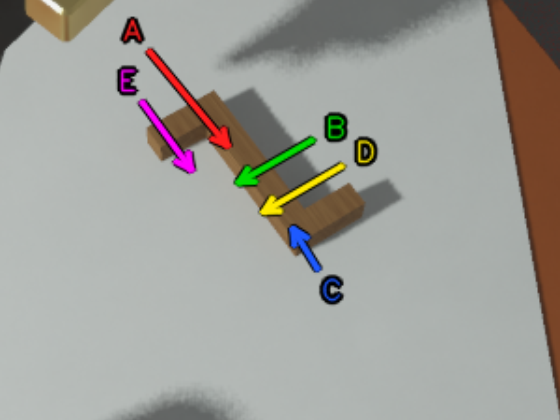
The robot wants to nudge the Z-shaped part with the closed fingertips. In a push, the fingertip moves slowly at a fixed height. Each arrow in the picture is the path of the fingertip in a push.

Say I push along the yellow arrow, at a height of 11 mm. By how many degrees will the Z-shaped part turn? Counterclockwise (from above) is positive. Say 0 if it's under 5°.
-20
